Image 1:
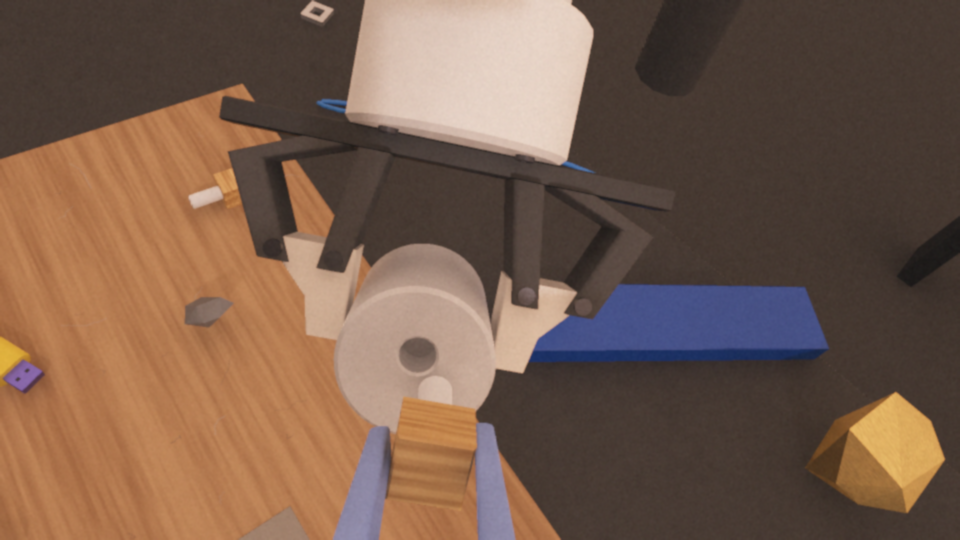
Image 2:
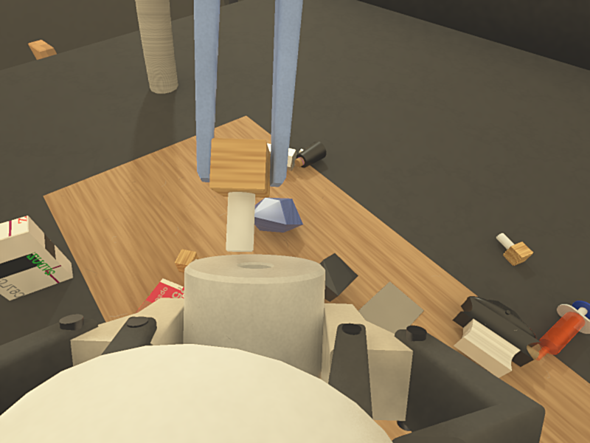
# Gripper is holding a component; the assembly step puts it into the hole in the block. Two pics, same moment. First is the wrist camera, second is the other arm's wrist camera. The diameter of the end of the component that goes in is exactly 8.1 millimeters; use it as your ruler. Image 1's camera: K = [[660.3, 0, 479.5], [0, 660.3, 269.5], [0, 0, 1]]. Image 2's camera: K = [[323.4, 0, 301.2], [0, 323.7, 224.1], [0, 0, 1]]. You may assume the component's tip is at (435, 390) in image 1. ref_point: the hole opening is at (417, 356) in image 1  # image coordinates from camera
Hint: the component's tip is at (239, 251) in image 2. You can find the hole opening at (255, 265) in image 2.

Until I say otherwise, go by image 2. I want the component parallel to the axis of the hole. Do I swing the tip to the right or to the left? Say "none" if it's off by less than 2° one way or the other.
none
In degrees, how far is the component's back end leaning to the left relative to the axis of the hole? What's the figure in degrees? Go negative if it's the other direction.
-1
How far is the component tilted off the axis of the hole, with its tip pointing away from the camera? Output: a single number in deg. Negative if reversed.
-6
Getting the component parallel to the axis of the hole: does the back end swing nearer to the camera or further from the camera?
nearer
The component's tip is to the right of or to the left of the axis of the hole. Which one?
left
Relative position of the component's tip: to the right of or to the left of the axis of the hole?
left
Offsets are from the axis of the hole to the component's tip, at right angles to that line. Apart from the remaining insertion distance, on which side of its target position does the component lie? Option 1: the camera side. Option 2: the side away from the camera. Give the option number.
2
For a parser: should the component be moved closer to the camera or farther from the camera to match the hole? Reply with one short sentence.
It should be moved closer to the camera.
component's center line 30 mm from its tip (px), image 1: (430, 469)
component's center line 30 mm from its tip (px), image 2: (243, 152)
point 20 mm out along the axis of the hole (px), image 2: (257, 193)
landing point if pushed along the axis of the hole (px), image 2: (239, 260)
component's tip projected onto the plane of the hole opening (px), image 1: (435, 385)
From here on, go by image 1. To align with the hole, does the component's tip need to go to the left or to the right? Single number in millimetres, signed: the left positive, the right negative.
5
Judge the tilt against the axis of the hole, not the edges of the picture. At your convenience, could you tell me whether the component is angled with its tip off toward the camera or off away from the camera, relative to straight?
Toward
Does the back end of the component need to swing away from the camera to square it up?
No
